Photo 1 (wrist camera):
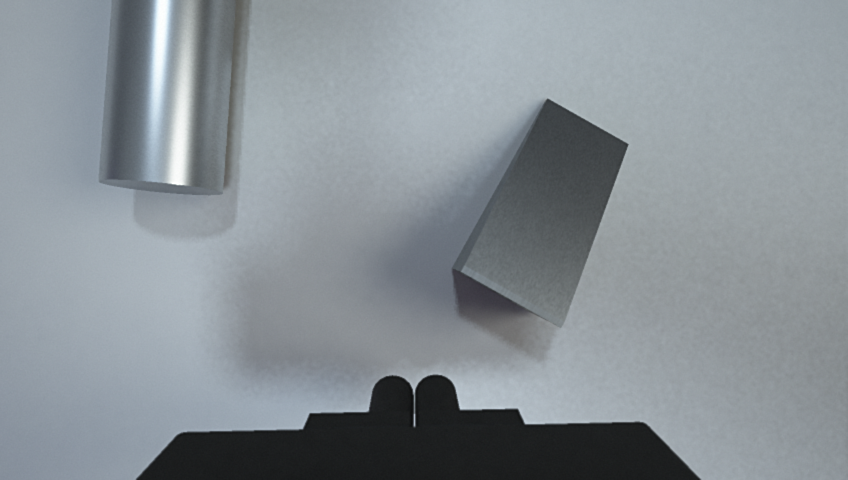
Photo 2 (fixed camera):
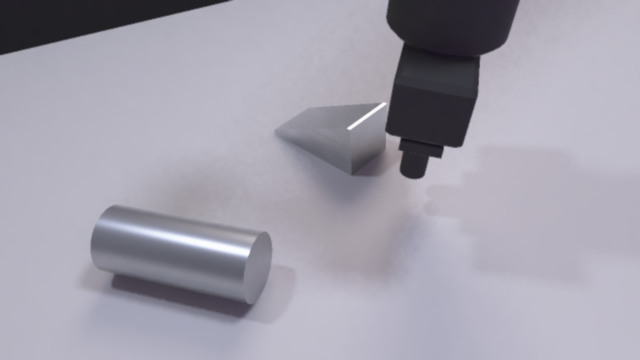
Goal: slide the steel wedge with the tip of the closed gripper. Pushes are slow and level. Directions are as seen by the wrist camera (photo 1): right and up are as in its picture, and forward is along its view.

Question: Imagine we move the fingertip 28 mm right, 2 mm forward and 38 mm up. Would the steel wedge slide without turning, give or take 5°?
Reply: Yes.
